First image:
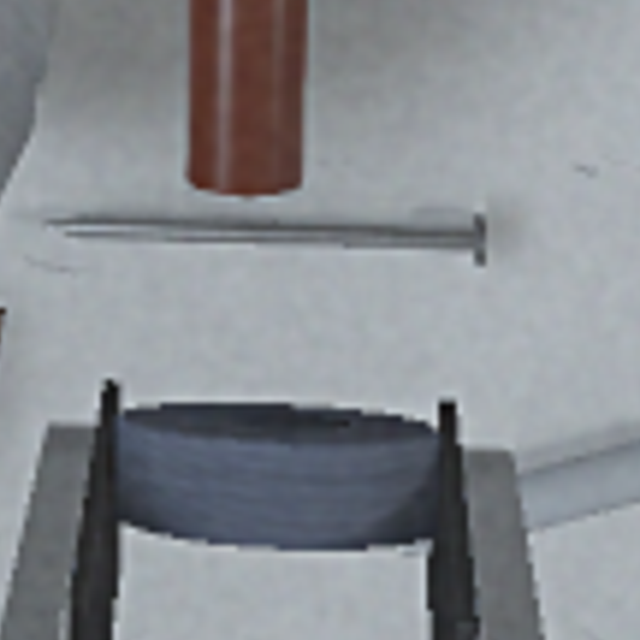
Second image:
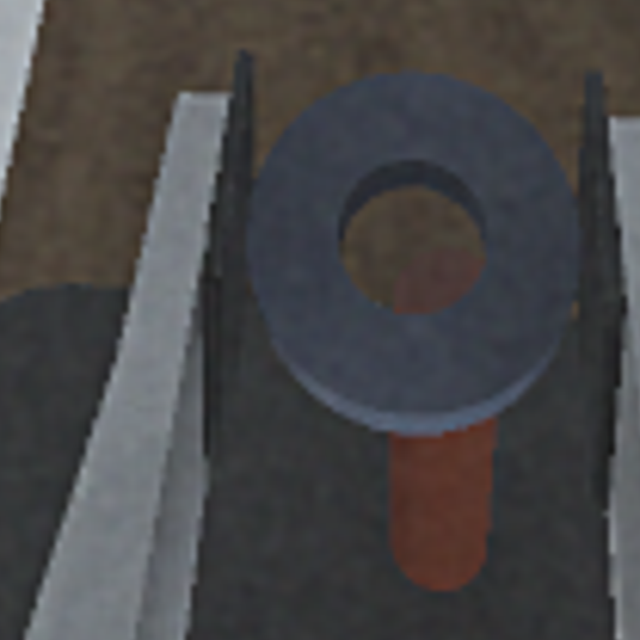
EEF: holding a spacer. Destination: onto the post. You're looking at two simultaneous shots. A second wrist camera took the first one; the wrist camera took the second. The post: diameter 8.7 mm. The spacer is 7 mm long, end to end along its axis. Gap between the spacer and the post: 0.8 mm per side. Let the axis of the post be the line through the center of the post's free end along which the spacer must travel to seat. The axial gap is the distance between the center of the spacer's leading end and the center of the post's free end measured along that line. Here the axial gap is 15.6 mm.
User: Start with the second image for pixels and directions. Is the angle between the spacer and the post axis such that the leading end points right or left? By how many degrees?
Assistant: 0°
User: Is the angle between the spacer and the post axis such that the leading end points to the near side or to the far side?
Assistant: Far side
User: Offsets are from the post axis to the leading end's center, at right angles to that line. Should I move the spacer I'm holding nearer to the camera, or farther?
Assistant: I should move it farther.
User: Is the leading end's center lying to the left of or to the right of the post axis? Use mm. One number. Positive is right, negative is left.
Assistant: -3
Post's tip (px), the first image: [244, 178]
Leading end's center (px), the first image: [277, 420]
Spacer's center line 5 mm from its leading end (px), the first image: [275, 493]
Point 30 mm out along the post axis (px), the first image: [235, 557]
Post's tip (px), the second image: [449, 297]
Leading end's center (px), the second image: [412, 260]
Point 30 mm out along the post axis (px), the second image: [459, 57]
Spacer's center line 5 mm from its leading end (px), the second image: [412, 242]
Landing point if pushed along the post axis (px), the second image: [410, 376]
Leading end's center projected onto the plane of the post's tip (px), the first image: [282, 210]
